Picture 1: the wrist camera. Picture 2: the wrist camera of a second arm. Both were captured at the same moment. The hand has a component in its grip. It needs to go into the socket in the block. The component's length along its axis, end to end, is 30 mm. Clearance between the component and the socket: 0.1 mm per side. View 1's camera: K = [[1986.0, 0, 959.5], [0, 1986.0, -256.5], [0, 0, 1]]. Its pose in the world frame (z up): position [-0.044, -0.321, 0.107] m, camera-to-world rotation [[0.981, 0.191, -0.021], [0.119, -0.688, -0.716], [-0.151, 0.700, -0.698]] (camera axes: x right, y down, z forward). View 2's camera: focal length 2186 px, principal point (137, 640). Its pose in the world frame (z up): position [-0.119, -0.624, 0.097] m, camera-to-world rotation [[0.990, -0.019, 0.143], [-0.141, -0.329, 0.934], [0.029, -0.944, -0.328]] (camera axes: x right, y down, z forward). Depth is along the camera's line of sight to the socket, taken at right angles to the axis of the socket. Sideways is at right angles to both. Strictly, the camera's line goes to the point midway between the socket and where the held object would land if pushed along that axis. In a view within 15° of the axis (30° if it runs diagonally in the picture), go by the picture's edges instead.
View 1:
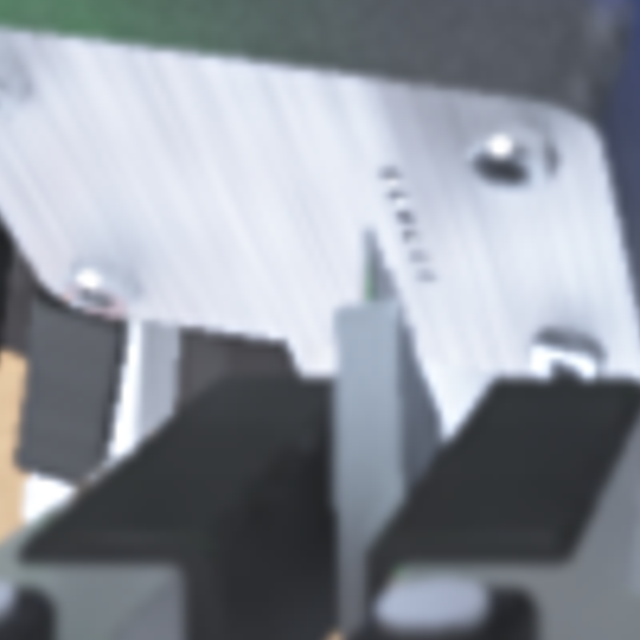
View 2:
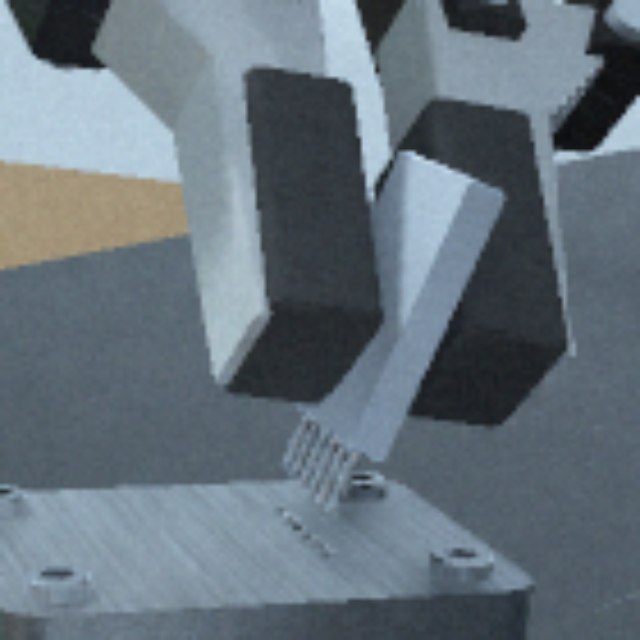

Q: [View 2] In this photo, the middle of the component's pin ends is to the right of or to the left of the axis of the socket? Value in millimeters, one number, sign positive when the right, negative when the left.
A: 0.0
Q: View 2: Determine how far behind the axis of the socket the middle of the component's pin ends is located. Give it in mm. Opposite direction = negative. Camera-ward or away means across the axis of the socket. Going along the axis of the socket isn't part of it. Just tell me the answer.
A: 0.0
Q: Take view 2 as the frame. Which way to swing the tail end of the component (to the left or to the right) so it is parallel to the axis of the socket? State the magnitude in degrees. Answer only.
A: Left, 21°
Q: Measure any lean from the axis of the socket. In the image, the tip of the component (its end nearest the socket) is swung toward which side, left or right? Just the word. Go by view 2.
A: left
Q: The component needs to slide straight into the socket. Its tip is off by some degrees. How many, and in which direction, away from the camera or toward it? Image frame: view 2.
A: 6 degrees, toward the camera.
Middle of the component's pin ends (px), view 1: (387, 280)
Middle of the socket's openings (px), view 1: (408, 227)
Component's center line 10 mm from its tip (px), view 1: (393, 425)
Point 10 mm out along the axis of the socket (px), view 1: (353, 366)
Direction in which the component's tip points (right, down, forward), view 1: [-0.23, -0.71, 0.67]
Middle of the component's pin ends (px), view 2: (307, 489)
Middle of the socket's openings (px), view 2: (304, 532)
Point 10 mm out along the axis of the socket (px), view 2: (310, 422)
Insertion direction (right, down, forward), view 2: [-0.03, 0.94, 0.33]
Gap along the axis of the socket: 3.9 mm
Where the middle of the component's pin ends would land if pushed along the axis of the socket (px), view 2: (304, 532)
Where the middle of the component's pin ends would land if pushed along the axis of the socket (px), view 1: (408, 227)
